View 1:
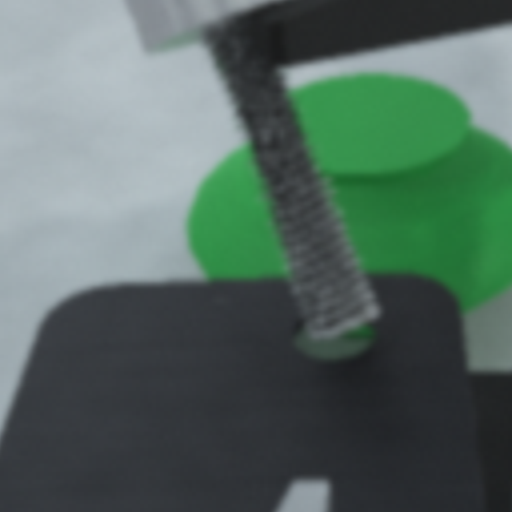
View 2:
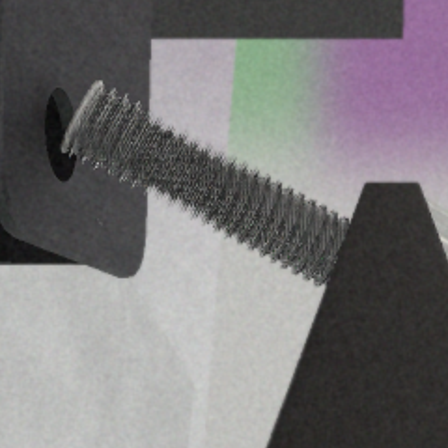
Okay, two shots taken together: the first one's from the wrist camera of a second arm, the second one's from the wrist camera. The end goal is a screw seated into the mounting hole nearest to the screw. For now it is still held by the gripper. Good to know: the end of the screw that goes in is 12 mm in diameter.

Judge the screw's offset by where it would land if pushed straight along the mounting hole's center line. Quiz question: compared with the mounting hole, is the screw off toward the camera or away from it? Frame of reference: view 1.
Toward it
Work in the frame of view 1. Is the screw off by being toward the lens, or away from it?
Toward the lens, 2.5 mm.
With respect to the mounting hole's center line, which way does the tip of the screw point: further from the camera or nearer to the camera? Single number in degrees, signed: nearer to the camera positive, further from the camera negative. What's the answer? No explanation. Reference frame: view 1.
28
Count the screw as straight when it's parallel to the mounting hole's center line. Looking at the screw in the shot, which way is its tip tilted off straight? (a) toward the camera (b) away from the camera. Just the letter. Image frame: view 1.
a
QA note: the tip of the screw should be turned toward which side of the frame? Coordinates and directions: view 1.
Left
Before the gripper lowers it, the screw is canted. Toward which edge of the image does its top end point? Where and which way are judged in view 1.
Left
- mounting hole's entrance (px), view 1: [334, 331]
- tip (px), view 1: [345, 325]
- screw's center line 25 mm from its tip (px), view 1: [289, 175]
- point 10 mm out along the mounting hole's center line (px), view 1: [330, 280]
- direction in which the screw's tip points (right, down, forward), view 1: [0.34, 0.94, 0.08]
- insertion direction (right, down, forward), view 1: [0.02, 0.86, 0.52]
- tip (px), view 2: [78, 114]
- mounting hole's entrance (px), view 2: [61, 135]
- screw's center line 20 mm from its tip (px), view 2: [205, 183]
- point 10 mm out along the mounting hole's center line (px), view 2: [131, 135]
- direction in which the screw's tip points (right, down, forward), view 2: [-0.85, -0.46, -0.27]
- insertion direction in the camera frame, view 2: [-1.00, 0.00, 0.00]
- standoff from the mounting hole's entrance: 3.0 mm
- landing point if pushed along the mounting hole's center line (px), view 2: [57, 114]
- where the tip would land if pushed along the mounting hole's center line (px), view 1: [346, 340]
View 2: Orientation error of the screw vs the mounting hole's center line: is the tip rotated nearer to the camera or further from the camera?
nearer
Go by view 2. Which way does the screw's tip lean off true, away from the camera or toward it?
Toward
